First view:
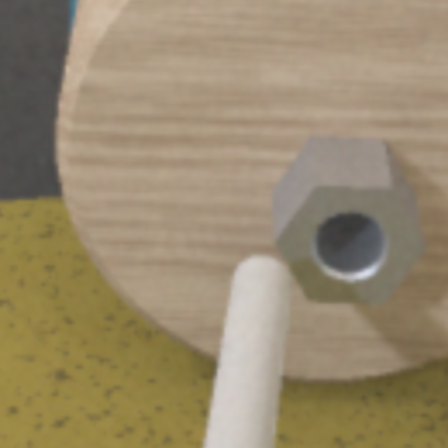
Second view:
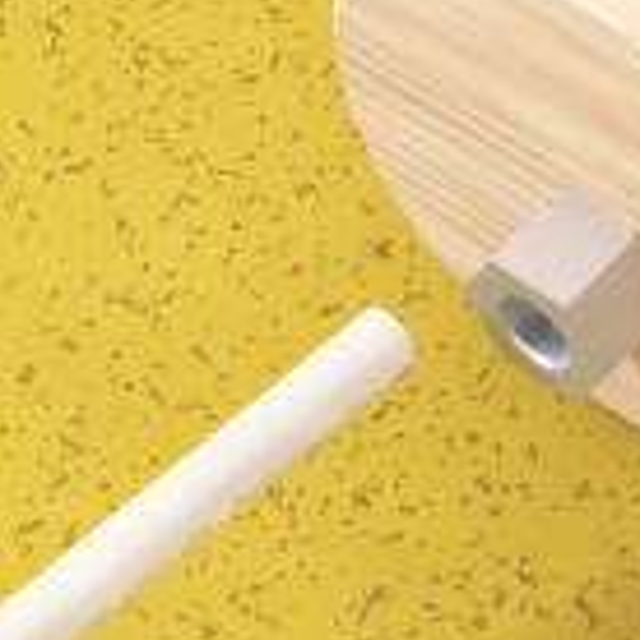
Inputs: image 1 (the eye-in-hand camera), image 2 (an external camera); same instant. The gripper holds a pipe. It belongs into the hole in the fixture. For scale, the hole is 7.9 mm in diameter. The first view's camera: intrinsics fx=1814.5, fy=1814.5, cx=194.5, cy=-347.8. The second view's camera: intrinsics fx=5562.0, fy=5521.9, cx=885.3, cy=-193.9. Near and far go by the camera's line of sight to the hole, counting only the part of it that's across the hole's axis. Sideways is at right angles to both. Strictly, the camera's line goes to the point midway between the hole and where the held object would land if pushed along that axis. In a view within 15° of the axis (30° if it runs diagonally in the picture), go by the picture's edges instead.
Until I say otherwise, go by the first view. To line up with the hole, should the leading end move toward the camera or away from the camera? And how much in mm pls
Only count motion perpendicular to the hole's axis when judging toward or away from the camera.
Away, 1 mm
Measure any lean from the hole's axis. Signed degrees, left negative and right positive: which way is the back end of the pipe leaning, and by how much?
-6°
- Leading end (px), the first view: (262, 282)
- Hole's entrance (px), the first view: (350, 245)
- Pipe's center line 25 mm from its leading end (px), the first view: (241, 430)
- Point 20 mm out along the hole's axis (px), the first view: (362, 354)
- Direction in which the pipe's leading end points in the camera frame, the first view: [0.12, -0.24, 0.96]
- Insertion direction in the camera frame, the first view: [0.02, -0.25, 0.97]
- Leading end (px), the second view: (392, 335)
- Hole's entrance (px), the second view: (533, 333)
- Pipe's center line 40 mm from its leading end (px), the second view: (66, 600)
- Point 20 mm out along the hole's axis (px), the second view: (392, 474)
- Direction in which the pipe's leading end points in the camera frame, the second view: [0.68, -0.55, 0.48]
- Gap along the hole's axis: 8 mm
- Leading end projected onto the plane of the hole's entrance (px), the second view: (449, 279)
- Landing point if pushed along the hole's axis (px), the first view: (261, 241)
